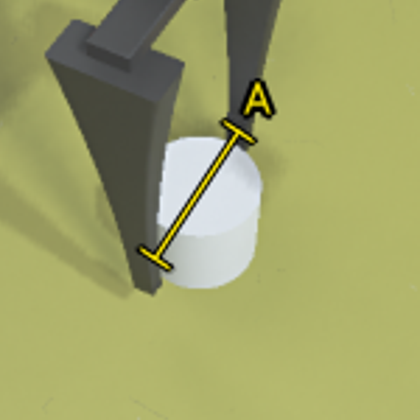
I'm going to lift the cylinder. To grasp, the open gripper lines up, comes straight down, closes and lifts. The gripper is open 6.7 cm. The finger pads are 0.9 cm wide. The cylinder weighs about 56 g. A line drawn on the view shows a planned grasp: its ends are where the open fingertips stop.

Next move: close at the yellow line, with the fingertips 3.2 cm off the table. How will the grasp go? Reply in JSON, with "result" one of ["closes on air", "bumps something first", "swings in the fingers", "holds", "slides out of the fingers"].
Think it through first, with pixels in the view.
Open fingertips: [155, 258] and [238, 131]
Way in: clear.
The fingers overlap it by 0.5 cm from their tips.
Width at the pads: 4.5 cm
Once gripped, the pads press on it head-on.
Weight: about 56 g
Center of mass: [199, 213], 0.1 cm horizontally from the middle of where it's gripped
The pads can hold that.
Answer: {"result": "holds"}
